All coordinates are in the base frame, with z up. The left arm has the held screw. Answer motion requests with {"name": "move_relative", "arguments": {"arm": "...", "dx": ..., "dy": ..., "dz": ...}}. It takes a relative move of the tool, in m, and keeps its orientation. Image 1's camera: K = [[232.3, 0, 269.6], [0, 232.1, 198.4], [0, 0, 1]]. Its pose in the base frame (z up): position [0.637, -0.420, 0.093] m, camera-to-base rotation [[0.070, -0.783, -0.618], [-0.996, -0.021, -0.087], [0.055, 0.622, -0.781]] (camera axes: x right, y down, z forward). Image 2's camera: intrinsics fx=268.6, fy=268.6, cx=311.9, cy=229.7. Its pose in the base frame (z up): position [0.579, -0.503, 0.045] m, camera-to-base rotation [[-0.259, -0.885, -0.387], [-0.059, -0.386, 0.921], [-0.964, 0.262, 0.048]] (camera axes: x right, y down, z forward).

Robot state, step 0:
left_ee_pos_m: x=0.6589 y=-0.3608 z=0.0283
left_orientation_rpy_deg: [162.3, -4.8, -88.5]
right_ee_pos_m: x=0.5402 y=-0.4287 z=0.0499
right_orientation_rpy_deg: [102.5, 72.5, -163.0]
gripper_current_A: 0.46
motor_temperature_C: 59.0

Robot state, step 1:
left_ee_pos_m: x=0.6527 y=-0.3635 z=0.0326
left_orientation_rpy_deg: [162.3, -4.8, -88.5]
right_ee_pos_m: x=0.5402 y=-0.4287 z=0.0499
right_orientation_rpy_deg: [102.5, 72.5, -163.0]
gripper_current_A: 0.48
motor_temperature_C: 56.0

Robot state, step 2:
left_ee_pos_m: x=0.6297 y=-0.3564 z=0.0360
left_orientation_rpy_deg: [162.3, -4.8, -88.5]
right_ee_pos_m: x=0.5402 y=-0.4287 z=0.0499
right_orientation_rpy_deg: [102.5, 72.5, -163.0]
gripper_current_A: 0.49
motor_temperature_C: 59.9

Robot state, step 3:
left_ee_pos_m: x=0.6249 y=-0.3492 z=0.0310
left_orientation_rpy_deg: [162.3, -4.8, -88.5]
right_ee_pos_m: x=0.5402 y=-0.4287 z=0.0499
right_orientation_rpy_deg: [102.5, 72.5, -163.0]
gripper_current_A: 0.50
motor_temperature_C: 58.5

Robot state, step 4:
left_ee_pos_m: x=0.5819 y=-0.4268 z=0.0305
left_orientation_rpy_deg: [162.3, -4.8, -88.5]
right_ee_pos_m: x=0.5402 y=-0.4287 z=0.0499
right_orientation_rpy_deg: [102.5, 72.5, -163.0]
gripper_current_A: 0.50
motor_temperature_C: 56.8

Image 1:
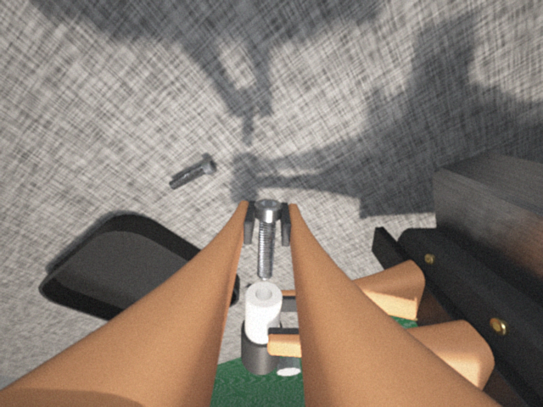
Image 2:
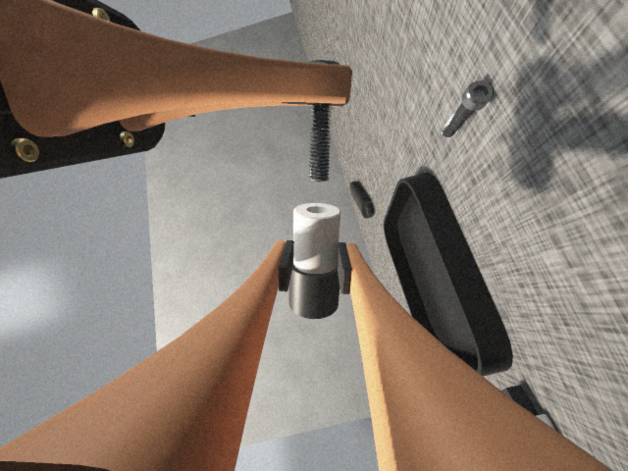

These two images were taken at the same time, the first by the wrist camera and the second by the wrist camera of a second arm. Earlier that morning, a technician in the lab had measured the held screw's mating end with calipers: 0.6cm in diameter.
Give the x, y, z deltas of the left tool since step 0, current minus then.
x=-0.0770 y=-0.0660 z=0.0022
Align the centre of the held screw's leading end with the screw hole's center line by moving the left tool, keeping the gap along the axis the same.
{"name": "move_relative", "arguments": {"arm": "left", "dx": 0.0000, "dy": 0.0000, "dz": 0.0001}}
